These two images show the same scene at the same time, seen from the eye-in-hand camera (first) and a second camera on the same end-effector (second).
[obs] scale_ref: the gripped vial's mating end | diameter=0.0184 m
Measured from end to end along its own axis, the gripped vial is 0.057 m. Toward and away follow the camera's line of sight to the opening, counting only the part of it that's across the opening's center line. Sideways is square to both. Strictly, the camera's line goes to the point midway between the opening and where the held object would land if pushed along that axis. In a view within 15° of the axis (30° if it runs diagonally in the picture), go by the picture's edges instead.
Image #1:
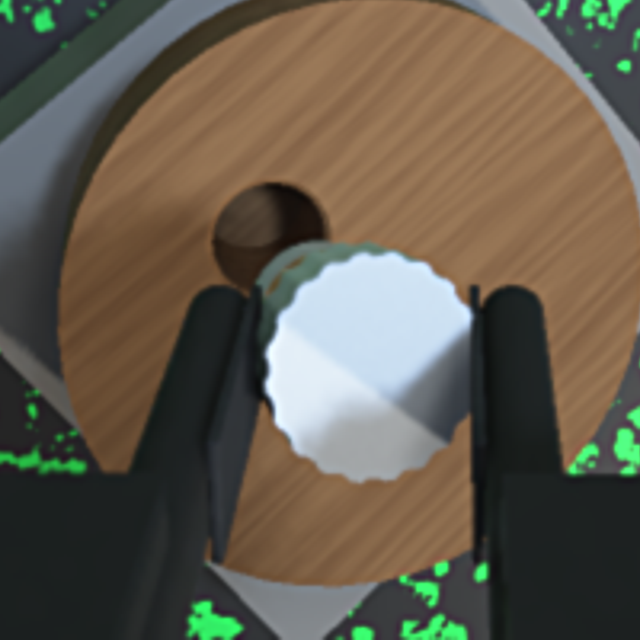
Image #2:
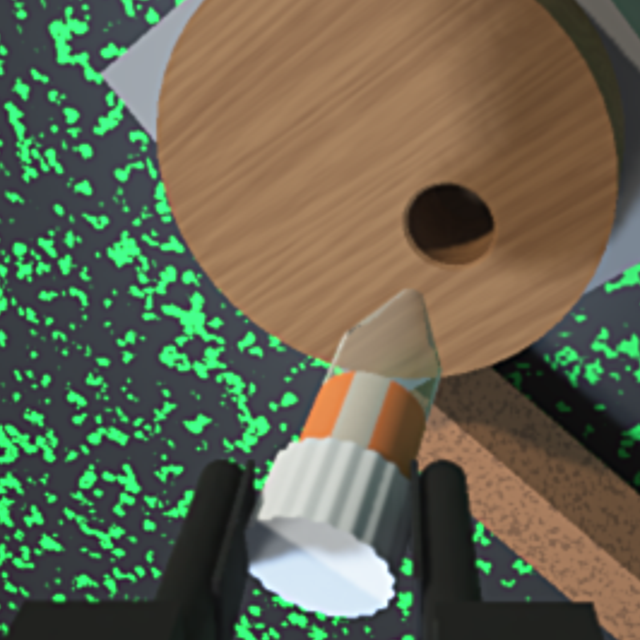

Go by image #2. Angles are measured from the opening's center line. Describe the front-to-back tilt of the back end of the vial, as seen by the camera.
Leaning away from the camera
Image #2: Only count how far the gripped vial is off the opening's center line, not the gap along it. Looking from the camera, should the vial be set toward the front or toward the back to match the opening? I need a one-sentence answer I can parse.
It should be set toward the front.
